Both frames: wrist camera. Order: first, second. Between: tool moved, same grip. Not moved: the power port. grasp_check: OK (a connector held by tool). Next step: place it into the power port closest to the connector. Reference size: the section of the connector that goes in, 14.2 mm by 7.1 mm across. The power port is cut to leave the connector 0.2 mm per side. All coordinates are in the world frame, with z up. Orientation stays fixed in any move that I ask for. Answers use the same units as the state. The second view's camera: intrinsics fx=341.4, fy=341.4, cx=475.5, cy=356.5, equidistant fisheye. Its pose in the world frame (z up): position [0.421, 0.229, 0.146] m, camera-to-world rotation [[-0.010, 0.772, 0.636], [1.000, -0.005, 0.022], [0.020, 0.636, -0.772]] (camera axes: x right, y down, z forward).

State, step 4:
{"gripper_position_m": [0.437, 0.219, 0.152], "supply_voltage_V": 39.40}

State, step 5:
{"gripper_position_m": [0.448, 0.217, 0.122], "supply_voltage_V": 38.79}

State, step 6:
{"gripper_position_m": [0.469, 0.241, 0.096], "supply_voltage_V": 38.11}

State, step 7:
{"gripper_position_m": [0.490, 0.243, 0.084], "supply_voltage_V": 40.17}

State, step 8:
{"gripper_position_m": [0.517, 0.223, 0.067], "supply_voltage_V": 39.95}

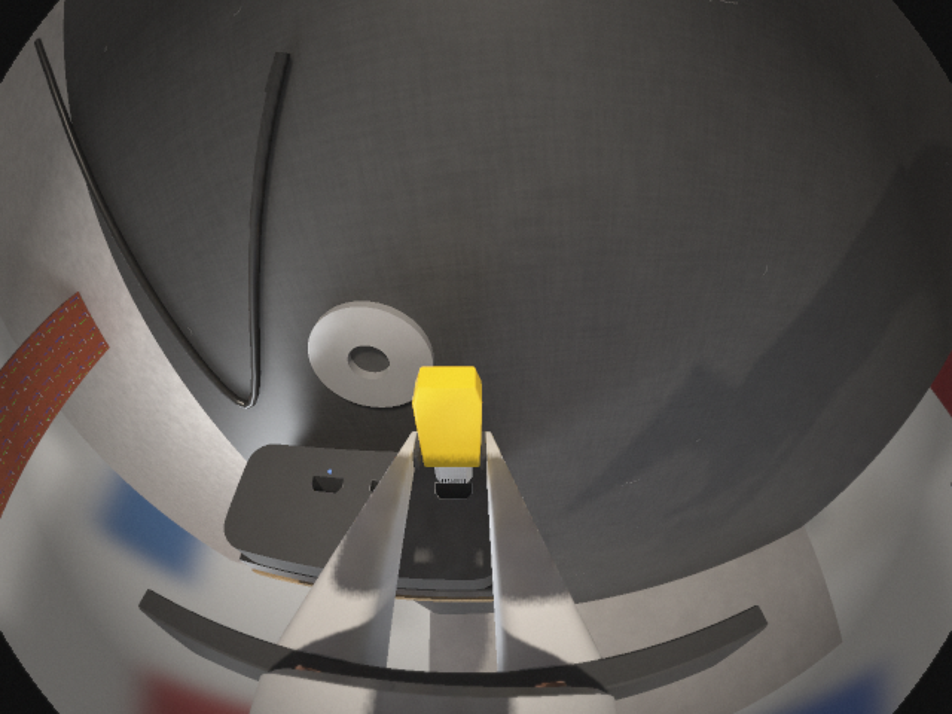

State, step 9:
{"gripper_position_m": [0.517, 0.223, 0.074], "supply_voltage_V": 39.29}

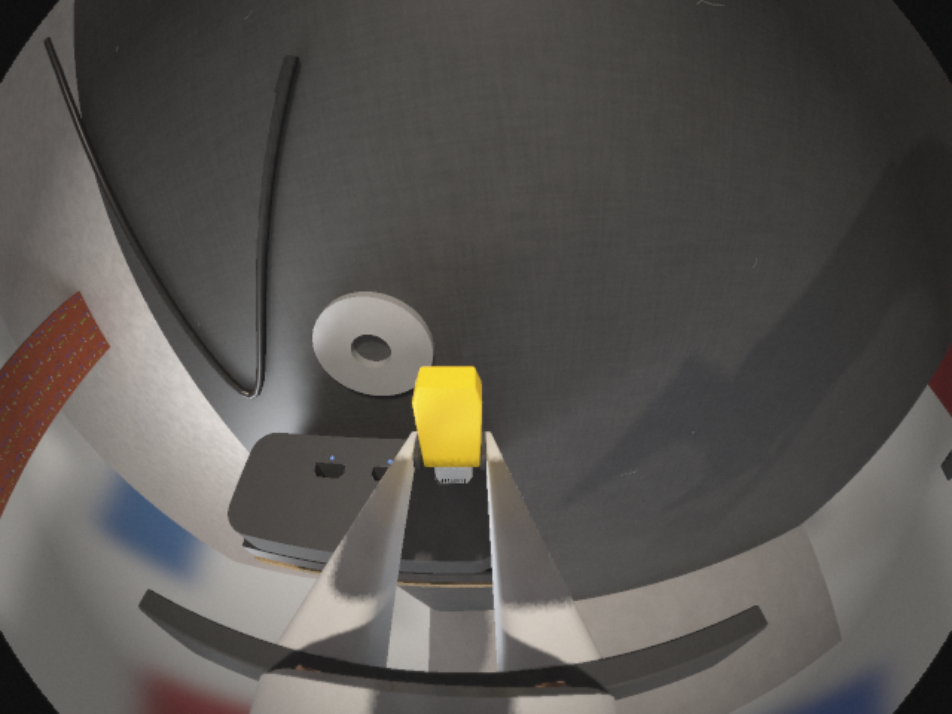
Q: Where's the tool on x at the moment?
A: 0.517 m
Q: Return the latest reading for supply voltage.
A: 39.29 V
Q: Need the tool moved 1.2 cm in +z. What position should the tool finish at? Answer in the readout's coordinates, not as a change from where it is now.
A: [0.517, 0.223, 0.086]
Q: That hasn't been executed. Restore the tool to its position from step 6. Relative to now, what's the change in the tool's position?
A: [-0.048, 0.018, 0.022]
